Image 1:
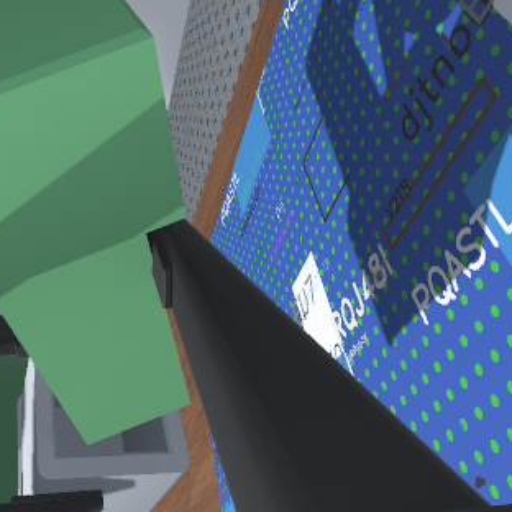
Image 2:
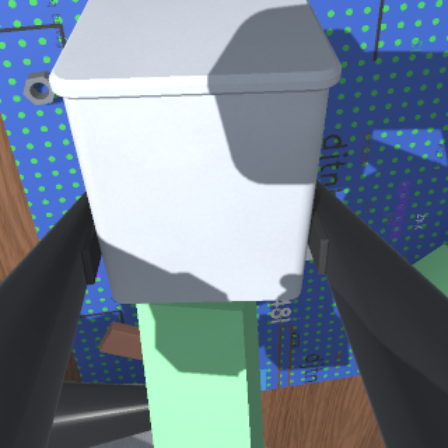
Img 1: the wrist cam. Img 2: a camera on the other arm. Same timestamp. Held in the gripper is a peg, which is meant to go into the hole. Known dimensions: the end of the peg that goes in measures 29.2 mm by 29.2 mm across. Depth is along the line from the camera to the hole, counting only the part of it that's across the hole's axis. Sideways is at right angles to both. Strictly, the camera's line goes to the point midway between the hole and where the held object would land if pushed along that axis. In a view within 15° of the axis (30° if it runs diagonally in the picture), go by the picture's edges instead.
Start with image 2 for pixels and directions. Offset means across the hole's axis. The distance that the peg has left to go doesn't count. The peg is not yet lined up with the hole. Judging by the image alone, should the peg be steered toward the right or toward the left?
Toward the right
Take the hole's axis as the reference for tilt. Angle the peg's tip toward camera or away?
toward
